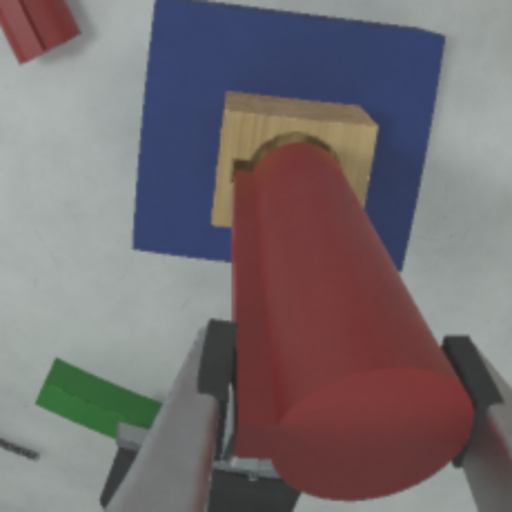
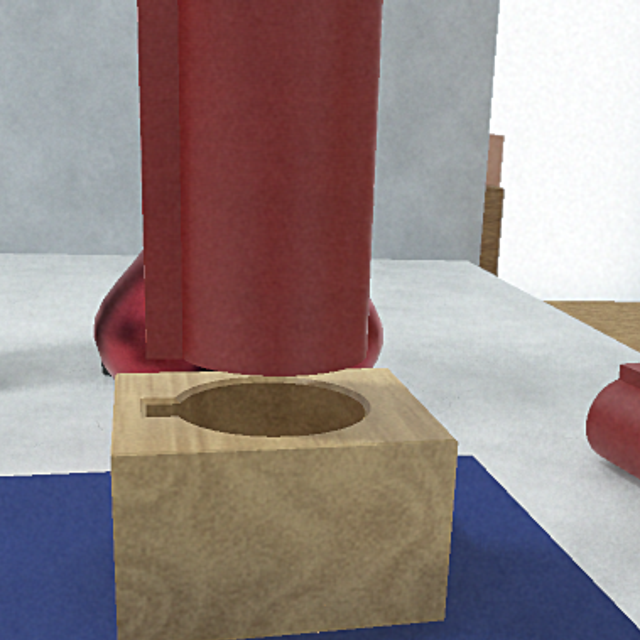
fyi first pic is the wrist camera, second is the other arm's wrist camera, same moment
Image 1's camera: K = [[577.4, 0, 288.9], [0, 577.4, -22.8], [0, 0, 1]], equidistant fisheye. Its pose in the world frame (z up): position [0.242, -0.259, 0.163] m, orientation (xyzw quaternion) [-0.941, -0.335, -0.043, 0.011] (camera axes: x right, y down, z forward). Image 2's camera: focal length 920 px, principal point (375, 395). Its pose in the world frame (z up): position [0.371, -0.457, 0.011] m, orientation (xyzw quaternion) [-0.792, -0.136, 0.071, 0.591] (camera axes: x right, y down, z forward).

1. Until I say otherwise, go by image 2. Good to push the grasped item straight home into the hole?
Yes. It's lined up and straight, so slide it straight in.
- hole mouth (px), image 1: (294, 178)
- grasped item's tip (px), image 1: (297, 187)
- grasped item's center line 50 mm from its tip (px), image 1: (315, 251)
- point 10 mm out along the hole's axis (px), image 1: (297, 187)
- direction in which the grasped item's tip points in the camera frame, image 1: [-0.09, -0.01, 1.00]
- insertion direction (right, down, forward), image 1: [-0.09, -0.01, 1.00]
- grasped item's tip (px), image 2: (273, 350)
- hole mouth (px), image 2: (272, 403)
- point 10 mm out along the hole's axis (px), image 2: (273, 351)
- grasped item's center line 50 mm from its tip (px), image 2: (277, 62)
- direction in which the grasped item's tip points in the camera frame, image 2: [-0.05, 0.96, 0.29]
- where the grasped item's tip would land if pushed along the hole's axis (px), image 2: (272, 403)
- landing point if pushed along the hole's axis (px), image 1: (294, 178)
